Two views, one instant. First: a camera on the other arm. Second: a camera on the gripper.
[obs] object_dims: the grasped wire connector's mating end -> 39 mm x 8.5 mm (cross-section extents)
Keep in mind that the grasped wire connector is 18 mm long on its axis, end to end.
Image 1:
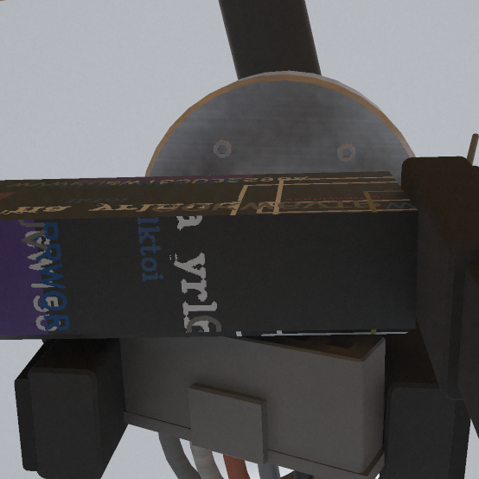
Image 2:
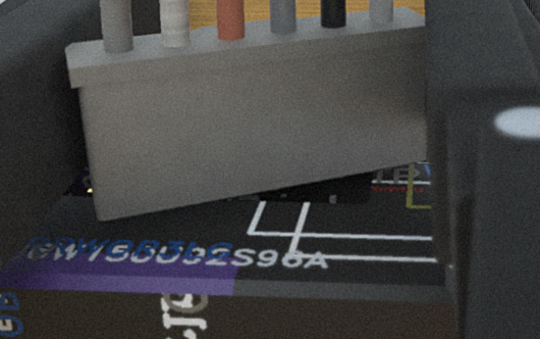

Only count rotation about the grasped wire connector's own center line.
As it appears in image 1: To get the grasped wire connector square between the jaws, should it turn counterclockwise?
yes
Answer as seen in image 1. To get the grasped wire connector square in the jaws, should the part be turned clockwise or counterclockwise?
counterclockwise
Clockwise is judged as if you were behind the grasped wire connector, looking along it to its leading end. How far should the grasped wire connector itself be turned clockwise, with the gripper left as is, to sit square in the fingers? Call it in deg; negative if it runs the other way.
25.3
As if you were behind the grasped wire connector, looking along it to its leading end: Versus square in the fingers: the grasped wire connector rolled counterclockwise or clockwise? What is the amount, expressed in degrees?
counterclockwise, 25.3°
